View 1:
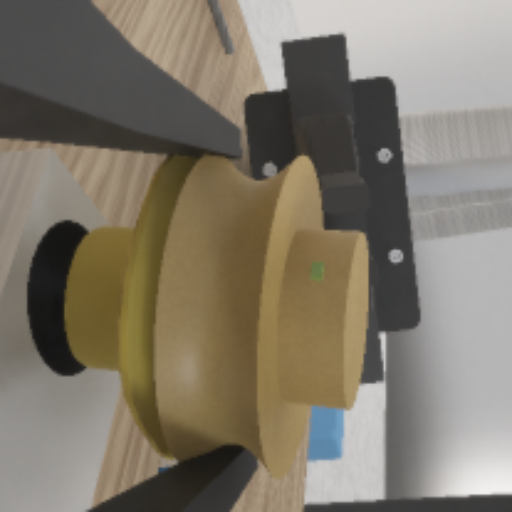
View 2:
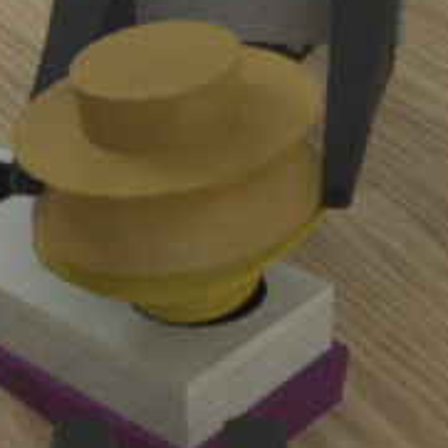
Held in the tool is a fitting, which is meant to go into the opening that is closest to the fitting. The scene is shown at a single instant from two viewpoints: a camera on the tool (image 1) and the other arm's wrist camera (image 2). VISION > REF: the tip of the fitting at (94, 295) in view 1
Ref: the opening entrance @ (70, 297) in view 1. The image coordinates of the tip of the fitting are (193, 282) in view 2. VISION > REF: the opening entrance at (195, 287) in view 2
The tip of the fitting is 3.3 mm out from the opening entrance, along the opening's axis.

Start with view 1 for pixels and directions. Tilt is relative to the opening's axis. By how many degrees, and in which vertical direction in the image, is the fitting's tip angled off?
6° up
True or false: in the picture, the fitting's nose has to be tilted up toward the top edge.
False
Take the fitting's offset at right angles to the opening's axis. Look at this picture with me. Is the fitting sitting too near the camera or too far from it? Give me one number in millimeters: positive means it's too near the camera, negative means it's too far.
-3.3 mm
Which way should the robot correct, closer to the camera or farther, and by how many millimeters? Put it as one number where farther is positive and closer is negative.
-3.3 mm
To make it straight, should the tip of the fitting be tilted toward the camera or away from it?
The tip should be tilted 6° away from the camera.
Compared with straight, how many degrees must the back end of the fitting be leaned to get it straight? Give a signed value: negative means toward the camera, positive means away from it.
-6°
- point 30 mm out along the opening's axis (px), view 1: (215, 294)
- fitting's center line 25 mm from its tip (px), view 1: (217, 307)
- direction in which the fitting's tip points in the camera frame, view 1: [-0.95, -0.06, 0.30]
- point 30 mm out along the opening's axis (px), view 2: (193, 158)
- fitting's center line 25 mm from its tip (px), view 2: (175, 179)
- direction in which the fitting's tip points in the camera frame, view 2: [0.15, 0.81, 0.56]
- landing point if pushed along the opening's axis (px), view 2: (194, 296)
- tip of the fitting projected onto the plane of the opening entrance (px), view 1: (79, 296)
